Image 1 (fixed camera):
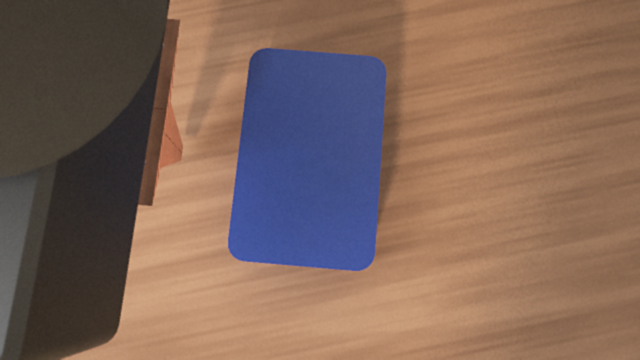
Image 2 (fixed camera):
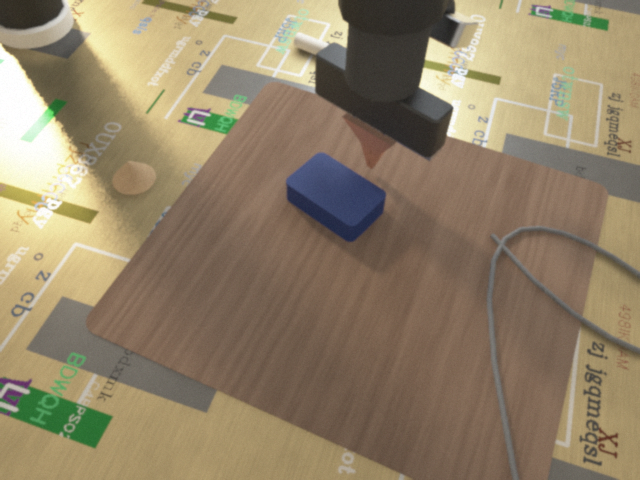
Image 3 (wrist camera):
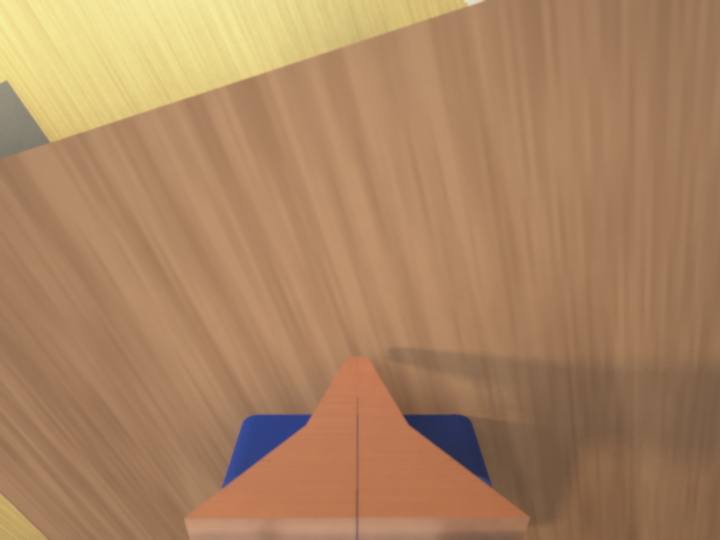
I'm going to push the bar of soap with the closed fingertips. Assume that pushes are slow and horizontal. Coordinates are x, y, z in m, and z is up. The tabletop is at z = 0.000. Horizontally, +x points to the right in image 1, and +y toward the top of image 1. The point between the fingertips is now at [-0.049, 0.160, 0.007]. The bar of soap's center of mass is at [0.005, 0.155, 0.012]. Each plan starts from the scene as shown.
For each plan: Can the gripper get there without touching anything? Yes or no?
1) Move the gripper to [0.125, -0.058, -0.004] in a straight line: No
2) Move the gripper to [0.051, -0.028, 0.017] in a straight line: No
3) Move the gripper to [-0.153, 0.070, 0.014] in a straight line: Yes
